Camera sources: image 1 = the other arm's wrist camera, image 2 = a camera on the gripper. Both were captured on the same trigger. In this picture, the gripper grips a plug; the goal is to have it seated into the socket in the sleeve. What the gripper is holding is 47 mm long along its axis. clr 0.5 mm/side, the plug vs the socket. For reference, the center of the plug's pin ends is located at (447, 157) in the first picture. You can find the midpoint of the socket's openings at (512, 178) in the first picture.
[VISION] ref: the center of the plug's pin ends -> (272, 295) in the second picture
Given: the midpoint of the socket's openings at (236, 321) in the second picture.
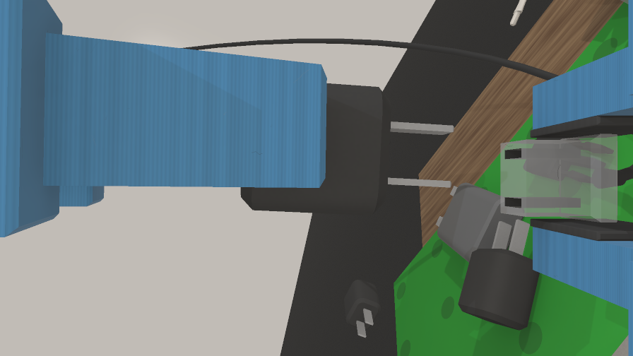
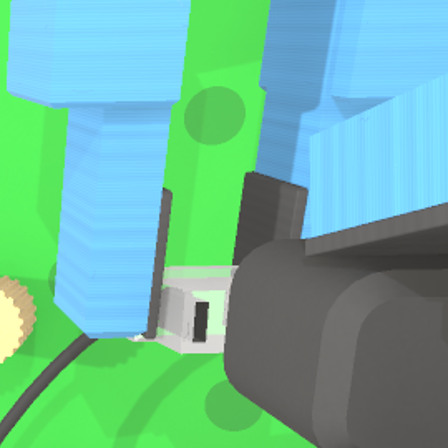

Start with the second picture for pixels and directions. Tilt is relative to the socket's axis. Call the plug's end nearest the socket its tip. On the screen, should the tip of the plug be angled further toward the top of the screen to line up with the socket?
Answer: No

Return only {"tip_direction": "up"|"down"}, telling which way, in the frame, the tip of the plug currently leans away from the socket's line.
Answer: {"tip_direction": "up"}

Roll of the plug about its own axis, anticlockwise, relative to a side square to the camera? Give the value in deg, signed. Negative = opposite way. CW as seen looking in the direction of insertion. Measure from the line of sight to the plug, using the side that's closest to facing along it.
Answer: 23

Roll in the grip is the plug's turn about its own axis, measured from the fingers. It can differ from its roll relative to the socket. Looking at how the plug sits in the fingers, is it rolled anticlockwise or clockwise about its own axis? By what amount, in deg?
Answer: Clockwise, 1°

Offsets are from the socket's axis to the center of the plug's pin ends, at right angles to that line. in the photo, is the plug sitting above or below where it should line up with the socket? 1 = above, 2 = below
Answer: 1

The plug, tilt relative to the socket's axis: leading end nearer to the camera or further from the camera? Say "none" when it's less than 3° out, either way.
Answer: none

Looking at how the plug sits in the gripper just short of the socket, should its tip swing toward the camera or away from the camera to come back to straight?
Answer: Its tip should swing 2° toward the camera.

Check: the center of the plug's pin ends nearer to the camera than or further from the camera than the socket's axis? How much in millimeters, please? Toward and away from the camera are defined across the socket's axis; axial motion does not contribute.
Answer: Nearer, 7.2 mm

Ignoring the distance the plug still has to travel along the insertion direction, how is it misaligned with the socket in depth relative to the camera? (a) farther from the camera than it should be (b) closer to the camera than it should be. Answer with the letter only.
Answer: b
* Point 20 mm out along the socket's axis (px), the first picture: (439, 178)
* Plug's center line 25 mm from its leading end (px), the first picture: (343, 151)
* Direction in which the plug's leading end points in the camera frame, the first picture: [1.00, 0.05, 0.08]
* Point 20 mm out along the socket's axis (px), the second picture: (293, 343)
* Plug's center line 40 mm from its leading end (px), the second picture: (423, 359)
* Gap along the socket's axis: 21.4 mm
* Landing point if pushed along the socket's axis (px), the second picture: (212, 278)
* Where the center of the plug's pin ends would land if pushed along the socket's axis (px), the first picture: (532, 157)
